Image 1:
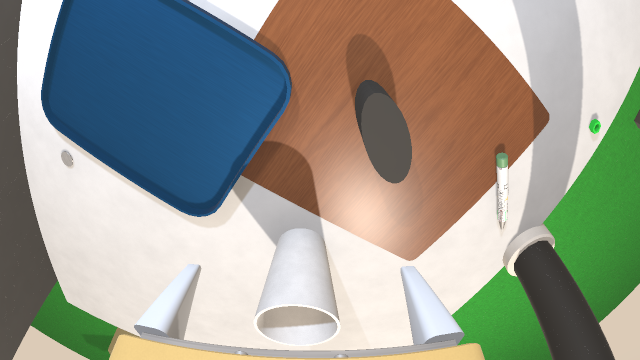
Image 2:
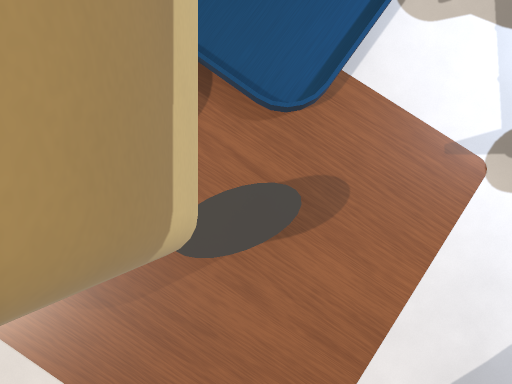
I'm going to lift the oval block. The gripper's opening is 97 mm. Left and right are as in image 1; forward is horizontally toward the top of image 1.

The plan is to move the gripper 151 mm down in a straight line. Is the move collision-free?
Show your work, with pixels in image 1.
Path of the gripper's tip: [298, 271] to [308, 138]
Height above the table: 169 mm to 18 mm
After 125 mm, a finger hits the oval block at [371, 153].
Answer: No.
